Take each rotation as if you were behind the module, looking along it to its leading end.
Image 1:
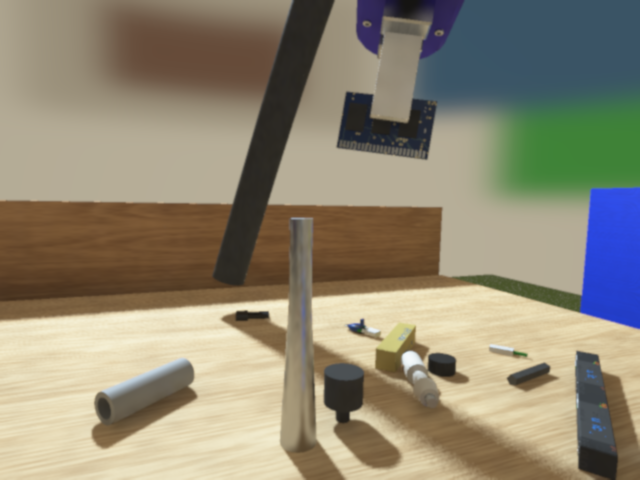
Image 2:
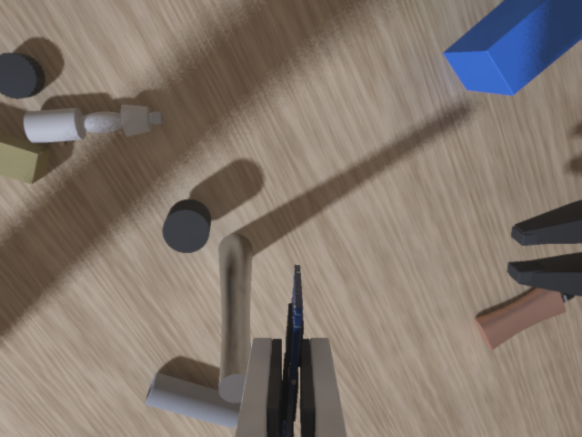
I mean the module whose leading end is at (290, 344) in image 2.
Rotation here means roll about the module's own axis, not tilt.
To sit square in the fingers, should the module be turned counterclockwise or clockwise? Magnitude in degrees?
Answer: counterclockwise, 5°

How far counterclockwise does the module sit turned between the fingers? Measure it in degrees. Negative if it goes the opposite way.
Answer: -5
